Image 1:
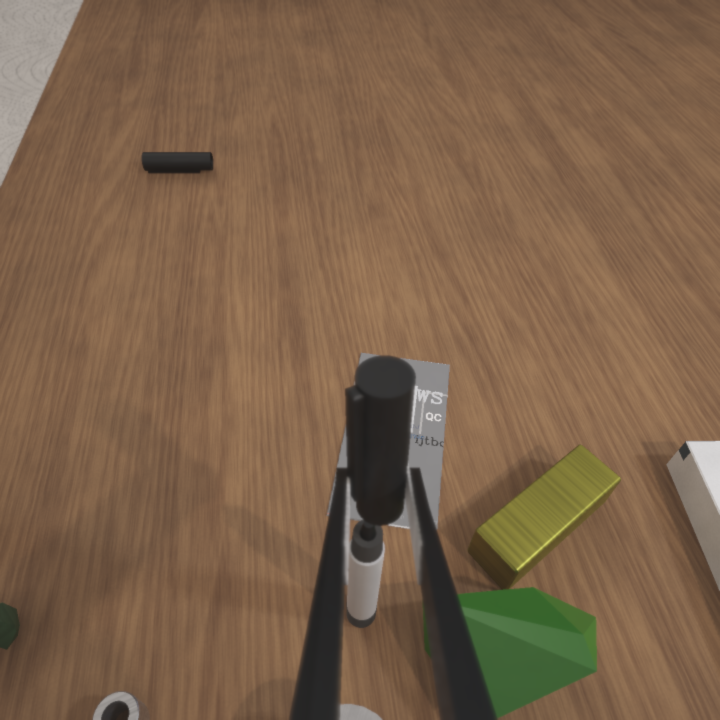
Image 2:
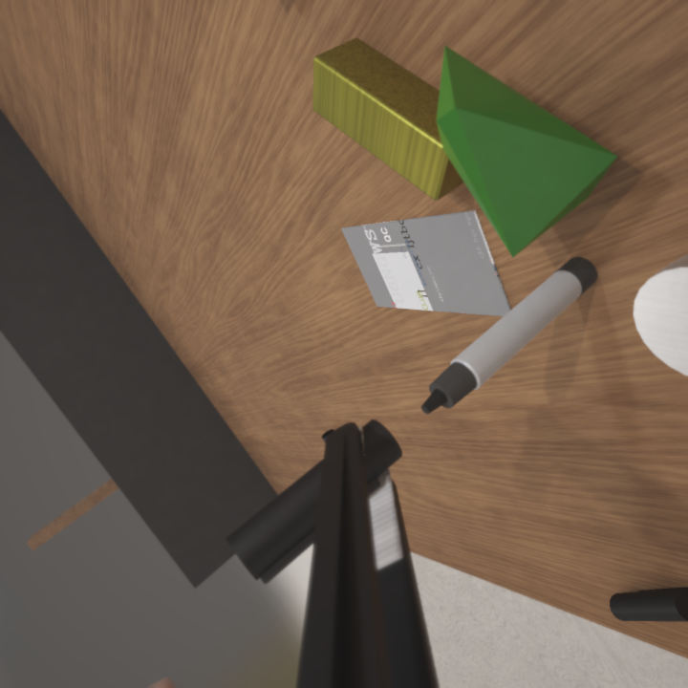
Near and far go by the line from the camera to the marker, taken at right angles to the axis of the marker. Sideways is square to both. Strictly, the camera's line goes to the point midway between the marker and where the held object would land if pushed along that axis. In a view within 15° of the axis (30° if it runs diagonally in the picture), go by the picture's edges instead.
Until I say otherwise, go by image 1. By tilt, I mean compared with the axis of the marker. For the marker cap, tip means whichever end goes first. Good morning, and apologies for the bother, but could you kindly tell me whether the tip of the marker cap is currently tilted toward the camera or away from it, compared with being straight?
Toward
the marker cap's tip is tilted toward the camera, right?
yes
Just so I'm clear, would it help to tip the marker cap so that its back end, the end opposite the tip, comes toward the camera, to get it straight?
Yes
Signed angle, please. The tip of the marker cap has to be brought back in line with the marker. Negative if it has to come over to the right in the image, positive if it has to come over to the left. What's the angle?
2°
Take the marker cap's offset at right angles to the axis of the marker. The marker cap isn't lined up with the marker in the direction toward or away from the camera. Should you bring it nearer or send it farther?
Farther
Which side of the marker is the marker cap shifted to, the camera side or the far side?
The camera side, 2.0 mm.
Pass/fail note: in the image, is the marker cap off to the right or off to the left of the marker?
Off to the right
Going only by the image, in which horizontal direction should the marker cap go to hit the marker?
Leftward
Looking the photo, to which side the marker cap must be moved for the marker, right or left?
Left
